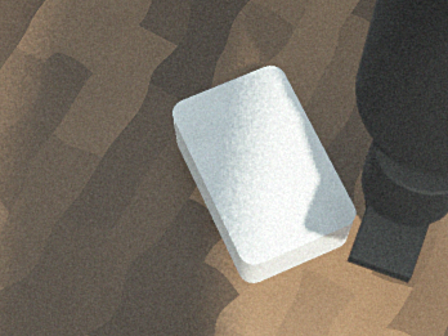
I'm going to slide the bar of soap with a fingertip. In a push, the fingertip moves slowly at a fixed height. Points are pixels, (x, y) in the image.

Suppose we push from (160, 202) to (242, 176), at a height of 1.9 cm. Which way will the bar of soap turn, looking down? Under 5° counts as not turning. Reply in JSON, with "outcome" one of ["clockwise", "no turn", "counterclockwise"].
{"outcome": "no turn"}

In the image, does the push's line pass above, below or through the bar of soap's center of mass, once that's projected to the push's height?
Through it

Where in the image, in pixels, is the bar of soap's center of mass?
(261, 175)
